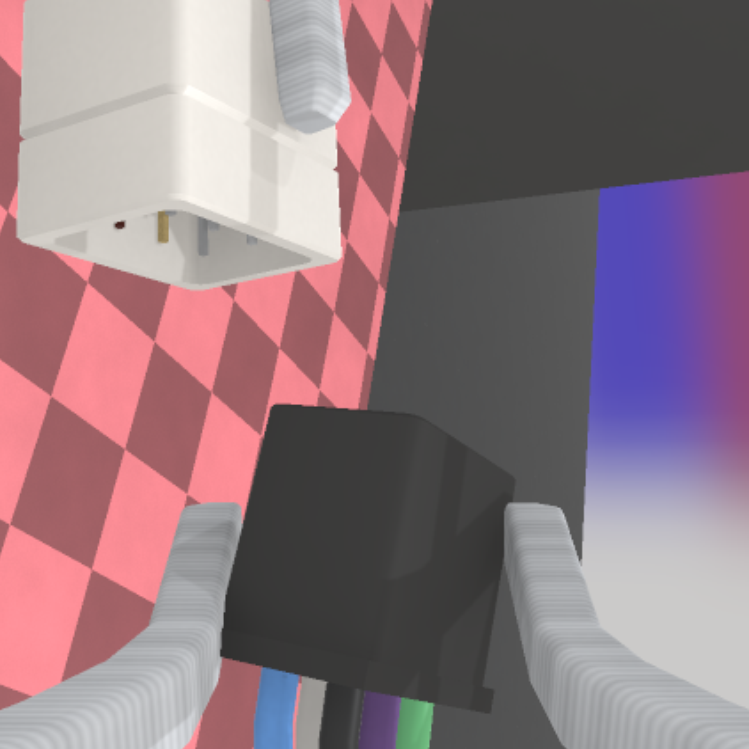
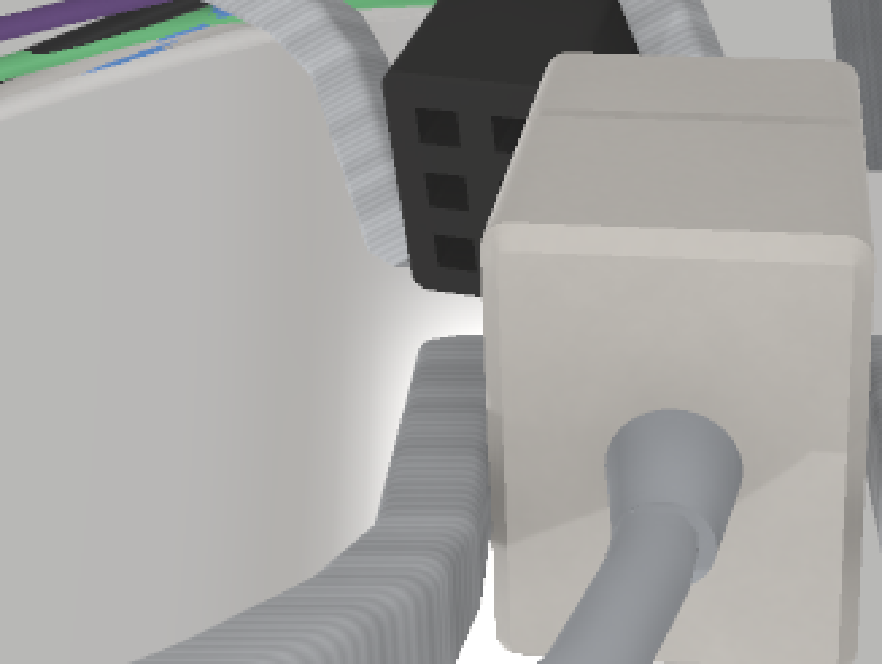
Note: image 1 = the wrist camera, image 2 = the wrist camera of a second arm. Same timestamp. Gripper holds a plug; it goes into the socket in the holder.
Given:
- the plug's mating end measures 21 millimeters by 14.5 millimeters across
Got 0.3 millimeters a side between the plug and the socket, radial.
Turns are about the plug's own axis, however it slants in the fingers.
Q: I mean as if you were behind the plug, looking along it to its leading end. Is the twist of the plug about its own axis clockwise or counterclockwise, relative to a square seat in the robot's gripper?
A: counterclockwise
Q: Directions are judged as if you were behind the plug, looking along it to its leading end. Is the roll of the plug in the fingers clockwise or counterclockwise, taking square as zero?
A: counterclockwise
